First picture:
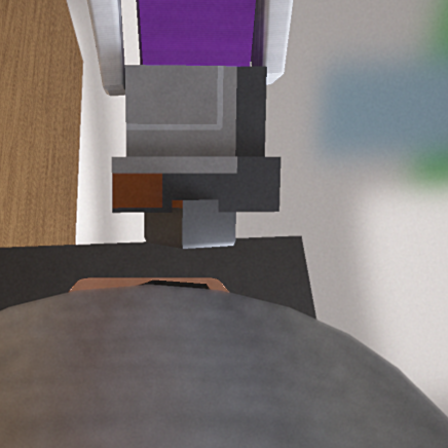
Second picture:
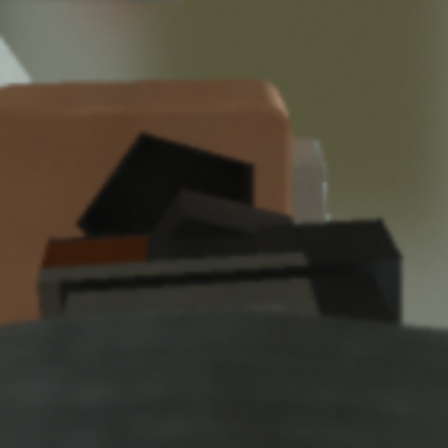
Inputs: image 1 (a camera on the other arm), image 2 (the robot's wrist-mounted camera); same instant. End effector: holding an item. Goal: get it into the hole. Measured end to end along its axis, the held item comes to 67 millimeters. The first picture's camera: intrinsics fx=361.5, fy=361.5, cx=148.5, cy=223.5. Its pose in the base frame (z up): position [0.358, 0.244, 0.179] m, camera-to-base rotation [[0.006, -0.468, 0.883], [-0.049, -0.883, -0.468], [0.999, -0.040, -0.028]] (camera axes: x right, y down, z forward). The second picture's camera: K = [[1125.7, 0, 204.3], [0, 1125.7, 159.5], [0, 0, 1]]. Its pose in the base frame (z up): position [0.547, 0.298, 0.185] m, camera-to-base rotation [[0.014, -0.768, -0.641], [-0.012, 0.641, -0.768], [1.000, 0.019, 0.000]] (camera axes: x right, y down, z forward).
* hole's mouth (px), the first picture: [170, 291]
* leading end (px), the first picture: [190, 242]
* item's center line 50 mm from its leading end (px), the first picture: [191, 48]
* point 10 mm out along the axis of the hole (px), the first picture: [170, 255]
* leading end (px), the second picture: [216, 269]
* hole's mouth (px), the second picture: [174, 221]
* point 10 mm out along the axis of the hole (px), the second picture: [175, 247]
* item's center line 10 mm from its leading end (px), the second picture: [219, 301]
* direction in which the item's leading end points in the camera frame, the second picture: [-0.03, -0.29, 0.96]
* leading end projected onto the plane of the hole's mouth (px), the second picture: [211, 232]
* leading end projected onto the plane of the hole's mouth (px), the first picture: [190, 293]
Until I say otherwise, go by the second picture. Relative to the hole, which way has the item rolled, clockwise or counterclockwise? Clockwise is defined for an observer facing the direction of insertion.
counterclockwise
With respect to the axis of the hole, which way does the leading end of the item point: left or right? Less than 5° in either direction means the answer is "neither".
neither
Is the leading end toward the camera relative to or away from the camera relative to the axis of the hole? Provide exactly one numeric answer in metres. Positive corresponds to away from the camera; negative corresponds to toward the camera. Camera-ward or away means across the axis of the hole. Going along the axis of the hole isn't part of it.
0.0021
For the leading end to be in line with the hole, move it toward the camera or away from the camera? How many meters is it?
toward, 0.0021 m
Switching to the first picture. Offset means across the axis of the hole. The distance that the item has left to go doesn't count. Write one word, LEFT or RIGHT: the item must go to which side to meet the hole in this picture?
LEFT
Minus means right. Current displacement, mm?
-5.4 mm
